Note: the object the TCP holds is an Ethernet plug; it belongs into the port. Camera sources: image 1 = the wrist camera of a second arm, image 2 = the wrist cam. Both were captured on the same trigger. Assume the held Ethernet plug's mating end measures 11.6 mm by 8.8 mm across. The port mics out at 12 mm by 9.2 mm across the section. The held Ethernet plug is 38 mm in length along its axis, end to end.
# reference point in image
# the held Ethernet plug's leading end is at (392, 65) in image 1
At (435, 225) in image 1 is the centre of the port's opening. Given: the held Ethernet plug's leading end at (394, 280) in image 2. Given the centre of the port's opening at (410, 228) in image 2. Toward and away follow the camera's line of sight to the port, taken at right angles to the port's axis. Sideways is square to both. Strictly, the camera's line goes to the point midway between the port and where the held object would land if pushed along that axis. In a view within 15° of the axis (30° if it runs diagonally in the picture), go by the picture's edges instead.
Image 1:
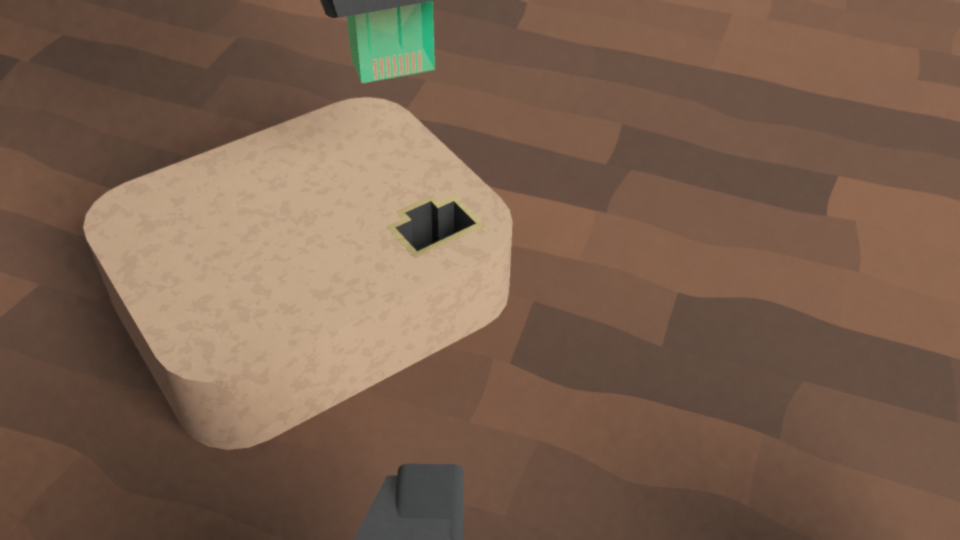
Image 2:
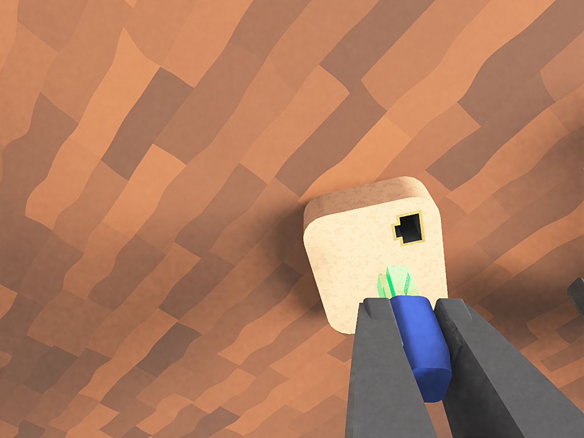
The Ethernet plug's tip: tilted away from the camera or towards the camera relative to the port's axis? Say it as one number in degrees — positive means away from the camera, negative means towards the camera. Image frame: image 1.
0
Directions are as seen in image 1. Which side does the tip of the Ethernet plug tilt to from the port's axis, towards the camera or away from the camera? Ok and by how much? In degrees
0 degrees
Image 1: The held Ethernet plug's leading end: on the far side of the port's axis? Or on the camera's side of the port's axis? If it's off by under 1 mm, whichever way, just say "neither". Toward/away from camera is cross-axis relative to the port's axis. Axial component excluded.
Far side
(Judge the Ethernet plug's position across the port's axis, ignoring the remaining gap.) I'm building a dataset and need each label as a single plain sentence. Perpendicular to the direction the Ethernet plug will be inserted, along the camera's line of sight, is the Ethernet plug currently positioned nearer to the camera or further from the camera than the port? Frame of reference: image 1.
It is positioned further from the camera.
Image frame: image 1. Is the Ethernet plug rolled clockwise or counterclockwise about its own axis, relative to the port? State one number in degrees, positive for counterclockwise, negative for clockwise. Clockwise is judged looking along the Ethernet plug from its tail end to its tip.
-16
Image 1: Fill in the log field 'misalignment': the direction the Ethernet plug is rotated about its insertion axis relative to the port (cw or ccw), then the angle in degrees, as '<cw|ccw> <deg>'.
cw 16
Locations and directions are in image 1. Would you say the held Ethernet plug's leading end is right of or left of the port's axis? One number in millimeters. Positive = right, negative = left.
-5.7
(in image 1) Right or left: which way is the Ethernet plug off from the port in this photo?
It's off to the left.
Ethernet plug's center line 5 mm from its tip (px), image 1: (391, 37)
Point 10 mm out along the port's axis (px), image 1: (434, 180)
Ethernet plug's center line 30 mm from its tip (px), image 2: (418, 358)
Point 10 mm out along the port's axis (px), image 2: (417, 244)
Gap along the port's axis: 25.8 mm
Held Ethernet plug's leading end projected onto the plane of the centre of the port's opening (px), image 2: (381, 235)
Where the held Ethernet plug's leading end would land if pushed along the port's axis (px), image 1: (400, 190)
